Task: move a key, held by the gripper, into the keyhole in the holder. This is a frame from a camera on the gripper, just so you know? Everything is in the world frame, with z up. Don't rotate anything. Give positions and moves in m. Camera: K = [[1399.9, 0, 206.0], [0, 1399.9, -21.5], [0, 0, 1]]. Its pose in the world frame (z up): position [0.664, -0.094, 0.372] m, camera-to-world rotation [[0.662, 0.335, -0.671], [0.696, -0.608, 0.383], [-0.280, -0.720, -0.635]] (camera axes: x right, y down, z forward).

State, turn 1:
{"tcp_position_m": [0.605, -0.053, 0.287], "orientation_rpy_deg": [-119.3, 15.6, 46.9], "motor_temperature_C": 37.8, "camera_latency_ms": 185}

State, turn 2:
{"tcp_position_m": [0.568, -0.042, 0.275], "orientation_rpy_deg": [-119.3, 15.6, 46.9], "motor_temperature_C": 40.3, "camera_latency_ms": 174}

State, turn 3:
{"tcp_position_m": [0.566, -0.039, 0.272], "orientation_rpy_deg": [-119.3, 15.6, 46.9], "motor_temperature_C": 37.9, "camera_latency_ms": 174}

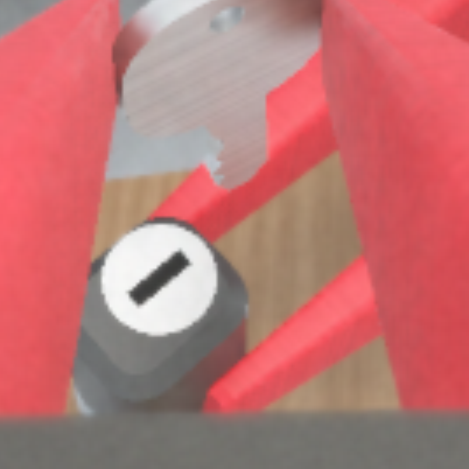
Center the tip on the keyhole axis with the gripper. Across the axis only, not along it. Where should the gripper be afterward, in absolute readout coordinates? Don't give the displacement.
[0.565, -0.052, 0.272]
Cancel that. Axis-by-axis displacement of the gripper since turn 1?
[-0.039, 0.014, -0.015]
